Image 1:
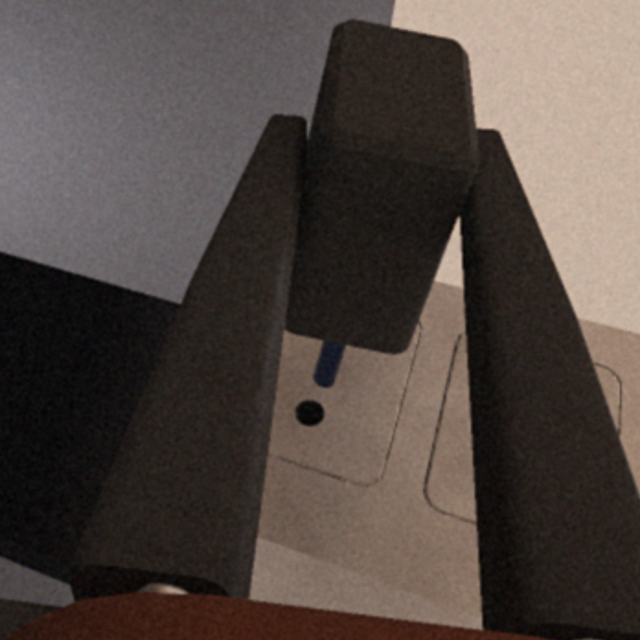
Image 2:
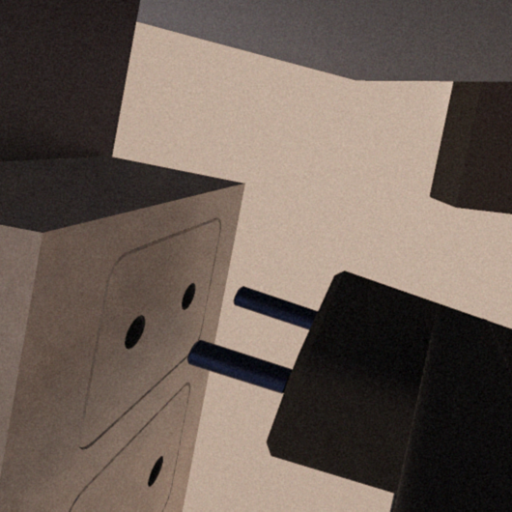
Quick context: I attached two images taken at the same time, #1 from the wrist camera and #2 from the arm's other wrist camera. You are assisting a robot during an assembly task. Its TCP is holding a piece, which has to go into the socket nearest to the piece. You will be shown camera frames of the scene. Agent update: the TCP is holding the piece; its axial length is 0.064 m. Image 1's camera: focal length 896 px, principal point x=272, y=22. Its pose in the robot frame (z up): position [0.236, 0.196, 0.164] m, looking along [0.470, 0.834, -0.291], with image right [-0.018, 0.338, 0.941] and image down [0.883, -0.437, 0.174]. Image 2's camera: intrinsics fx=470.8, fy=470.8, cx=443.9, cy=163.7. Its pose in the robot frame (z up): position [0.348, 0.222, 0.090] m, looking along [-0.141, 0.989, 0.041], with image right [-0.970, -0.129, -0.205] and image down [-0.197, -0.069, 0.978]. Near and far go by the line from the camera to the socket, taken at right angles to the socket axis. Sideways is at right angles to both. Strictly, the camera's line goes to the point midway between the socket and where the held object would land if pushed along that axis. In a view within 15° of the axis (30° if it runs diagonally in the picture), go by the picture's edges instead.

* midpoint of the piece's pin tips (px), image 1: x=327, y=337

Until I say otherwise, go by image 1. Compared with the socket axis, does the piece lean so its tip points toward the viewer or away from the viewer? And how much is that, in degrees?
0 degrees

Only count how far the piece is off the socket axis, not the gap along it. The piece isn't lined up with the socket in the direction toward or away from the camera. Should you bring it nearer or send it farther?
Nearer

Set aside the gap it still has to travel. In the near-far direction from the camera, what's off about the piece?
It's too far from the camera.
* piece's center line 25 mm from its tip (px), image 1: x=353, y=249
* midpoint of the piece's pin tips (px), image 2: x=216, y=320
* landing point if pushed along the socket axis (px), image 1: x=326, y=368
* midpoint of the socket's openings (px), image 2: x=164, y=312

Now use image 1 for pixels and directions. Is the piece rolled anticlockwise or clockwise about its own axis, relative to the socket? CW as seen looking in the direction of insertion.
anticlockwise

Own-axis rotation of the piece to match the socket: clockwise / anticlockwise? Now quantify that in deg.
13 degrees clockwise
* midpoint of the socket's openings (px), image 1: x=324, y=372
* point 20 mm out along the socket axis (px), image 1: x=326, y=305
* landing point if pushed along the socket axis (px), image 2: x=167, y=311
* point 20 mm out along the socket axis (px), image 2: x=266, y=330

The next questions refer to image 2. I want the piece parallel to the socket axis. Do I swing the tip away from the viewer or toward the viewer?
away

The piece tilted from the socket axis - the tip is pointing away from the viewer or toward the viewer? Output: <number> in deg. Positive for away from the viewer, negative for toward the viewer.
-6

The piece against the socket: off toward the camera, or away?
away

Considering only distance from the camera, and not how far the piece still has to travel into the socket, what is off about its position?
It is too far from the camera
